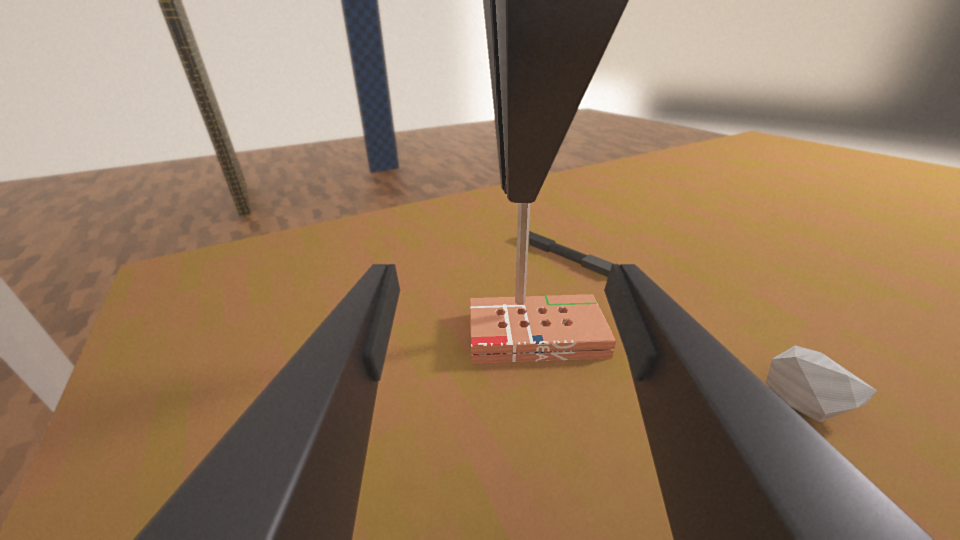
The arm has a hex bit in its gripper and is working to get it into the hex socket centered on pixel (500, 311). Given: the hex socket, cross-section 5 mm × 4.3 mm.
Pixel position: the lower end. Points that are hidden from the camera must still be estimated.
(520, 302)
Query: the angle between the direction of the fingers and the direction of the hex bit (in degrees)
7 degrees
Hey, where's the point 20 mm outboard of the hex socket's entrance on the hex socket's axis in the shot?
(501, 275)
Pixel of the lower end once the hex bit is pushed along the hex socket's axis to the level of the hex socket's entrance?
(519, 313)
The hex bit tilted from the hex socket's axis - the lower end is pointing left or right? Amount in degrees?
right, 1 degree
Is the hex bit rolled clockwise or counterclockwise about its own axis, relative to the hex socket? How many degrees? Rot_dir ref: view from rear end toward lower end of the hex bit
Can't tell exactly from this view: probably between 28 degrees clockwise and 9 degrees counterclockwise. I'd look again from closer, or from another side.
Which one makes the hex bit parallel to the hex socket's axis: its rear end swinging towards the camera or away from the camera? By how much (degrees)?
0 degrees
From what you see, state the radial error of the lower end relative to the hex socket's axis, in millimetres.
8.8 mm
